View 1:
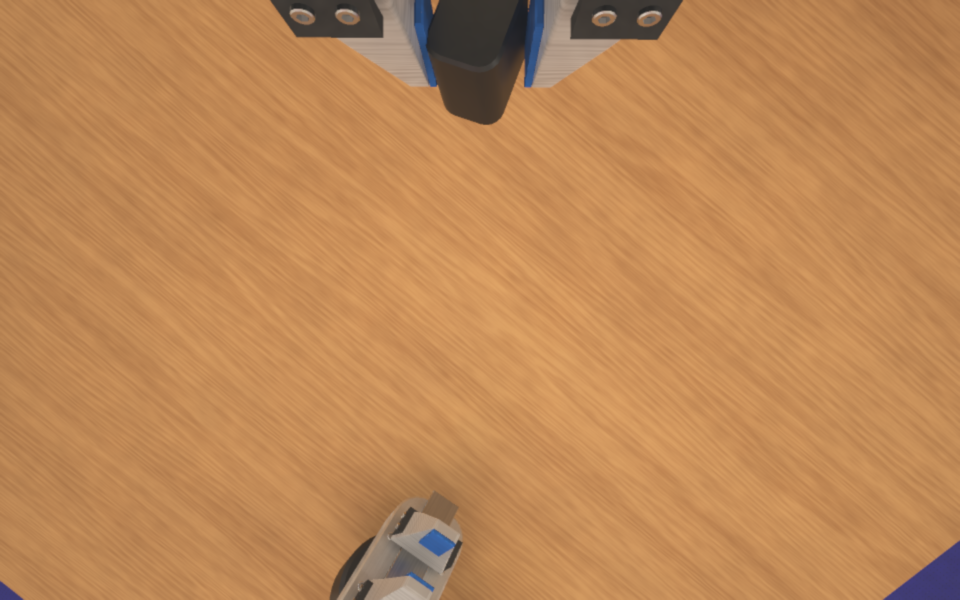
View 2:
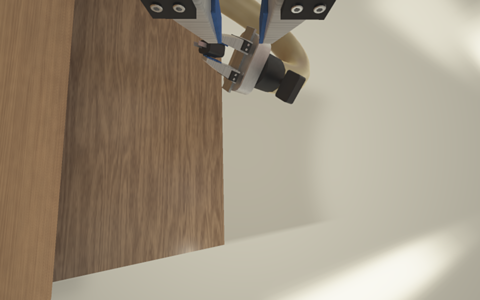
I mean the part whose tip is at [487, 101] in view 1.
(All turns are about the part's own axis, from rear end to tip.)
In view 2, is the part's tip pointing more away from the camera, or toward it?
toward

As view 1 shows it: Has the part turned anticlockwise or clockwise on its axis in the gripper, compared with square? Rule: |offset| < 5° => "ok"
clockwise

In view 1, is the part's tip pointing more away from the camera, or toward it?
away

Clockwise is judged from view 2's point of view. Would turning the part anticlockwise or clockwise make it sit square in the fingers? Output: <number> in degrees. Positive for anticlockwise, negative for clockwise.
-20

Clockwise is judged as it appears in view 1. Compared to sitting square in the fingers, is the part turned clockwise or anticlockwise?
clockwise
